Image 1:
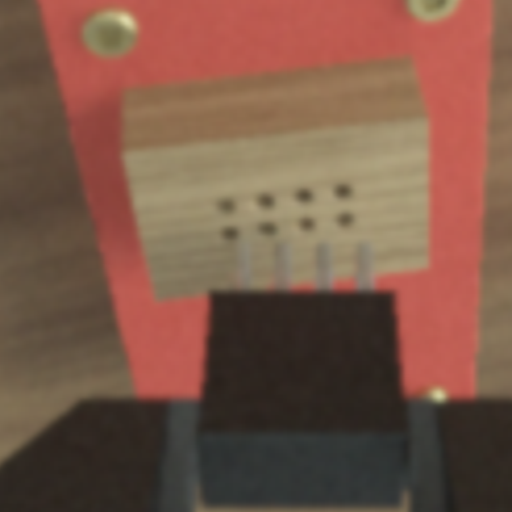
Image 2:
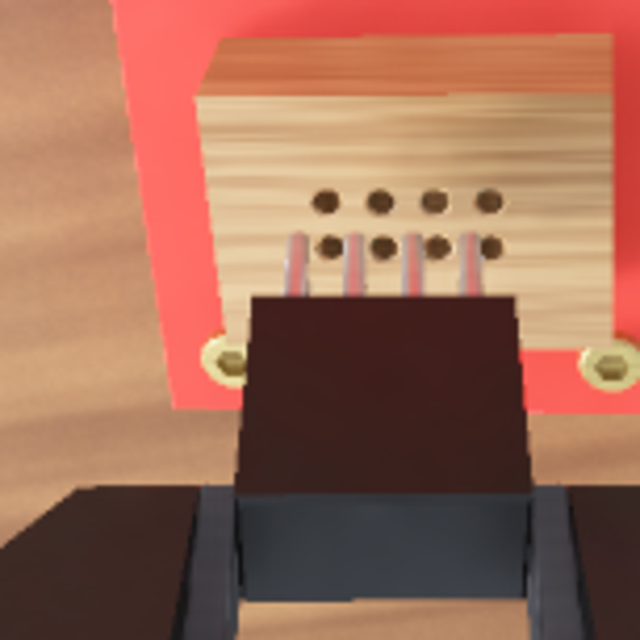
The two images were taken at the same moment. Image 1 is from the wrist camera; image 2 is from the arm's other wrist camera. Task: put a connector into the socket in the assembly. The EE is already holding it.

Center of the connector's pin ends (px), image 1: (302, 262)
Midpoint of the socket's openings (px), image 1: (284, 214)
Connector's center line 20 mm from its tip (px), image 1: (302, 440)
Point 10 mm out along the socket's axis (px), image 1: (295, 299)
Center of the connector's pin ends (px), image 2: (384, 262)
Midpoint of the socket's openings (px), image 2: (409, 226)
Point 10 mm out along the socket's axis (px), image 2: (393, 314)
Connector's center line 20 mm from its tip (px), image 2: (383, 505)
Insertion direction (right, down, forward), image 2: [0.10, -0.48, 0.87]
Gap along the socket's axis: 5 mm
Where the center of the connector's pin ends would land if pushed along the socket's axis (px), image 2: (392, 217)
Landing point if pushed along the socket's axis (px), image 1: (296, 218)

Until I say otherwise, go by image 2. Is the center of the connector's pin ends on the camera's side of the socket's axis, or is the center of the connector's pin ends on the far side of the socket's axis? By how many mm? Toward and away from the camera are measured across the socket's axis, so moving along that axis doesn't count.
0 mm

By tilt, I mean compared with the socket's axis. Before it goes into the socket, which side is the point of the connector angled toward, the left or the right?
It's angled toward the left.

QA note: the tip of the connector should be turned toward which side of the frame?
Right

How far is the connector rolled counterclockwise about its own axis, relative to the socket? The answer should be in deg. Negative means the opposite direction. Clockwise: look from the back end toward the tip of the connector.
-4

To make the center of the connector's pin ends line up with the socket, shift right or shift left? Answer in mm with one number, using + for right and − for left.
1

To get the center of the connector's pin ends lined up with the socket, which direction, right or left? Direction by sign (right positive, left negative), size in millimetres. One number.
1

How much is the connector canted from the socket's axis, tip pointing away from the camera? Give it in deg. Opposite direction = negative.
-6

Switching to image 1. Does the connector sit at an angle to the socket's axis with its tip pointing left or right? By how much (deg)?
Right, 5°

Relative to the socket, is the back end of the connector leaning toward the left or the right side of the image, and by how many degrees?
Toward the left side, 5 degrees

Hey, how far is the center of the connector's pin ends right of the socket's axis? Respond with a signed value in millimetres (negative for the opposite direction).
1
